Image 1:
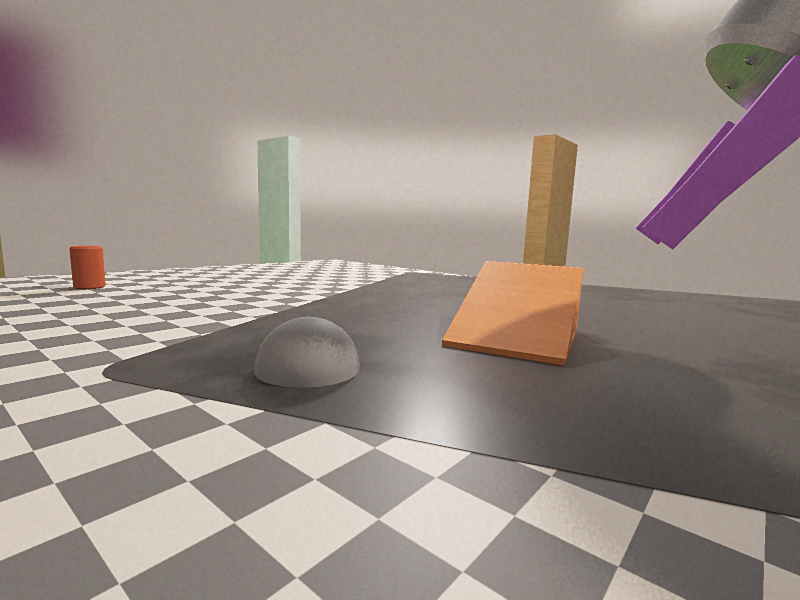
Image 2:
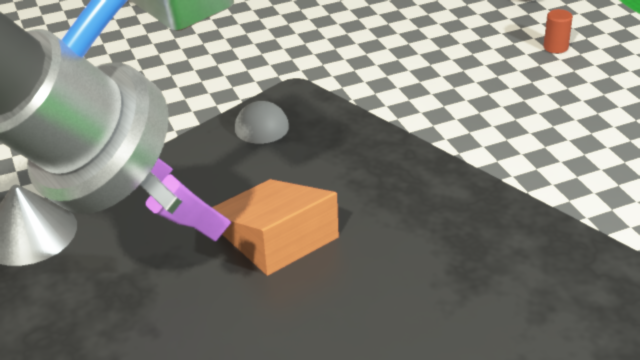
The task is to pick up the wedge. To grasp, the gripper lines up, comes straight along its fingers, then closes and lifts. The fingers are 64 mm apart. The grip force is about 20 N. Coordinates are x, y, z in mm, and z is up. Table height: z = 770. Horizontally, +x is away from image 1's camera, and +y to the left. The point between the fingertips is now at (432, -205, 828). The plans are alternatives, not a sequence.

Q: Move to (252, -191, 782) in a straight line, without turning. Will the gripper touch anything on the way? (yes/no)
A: yes

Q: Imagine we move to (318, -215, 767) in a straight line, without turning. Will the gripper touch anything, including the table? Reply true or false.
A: true
